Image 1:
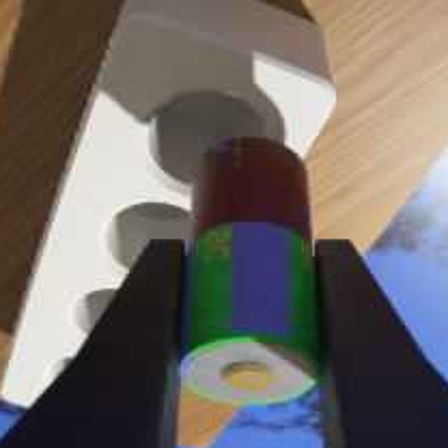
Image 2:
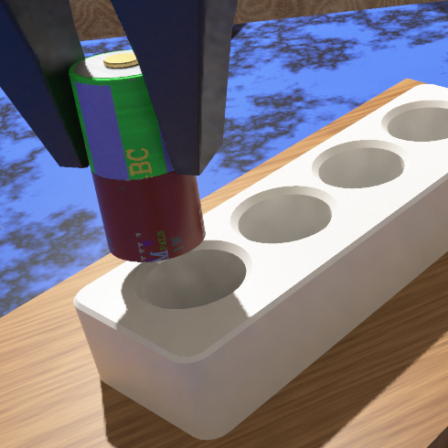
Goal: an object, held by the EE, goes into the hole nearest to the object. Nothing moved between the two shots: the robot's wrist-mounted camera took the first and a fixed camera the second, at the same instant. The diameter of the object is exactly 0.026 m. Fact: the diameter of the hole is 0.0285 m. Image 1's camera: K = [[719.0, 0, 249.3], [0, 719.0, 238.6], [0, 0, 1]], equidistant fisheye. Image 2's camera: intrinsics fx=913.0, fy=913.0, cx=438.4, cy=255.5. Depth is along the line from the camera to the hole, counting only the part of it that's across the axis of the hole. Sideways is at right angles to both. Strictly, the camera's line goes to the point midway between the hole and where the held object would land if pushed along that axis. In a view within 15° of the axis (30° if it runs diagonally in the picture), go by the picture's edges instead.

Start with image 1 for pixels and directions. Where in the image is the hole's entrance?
(207, 147)

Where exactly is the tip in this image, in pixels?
(250, 178)

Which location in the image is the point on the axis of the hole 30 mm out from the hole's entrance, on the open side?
(200, 237)

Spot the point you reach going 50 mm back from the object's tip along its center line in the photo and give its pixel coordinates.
(249, 375)

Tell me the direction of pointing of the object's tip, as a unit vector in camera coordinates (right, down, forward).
[0.00, -0.77, 0.63]

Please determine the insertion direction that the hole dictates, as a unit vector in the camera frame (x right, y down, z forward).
[0.00, -0.70, 0.72]

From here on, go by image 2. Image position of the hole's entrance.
(193, 272)

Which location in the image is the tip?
(157, 240)

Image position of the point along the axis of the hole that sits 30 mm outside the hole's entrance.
(169, 178)

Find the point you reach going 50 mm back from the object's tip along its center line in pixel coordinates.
(123, 63)

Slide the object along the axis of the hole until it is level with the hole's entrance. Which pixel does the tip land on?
(164, 264)

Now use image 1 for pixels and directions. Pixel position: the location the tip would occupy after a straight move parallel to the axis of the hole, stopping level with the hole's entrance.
(250, 156)

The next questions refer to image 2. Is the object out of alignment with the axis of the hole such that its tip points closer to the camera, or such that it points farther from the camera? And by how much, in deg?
closer, 5.3 degrees

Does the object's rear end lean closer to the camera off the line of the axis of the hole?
no

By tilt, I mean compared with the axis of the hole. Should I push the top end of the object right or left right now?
Left

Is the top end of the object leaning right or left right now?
Right

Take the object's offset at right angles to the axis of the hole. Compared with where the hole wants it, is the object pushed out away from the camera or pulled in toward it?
Pushed out
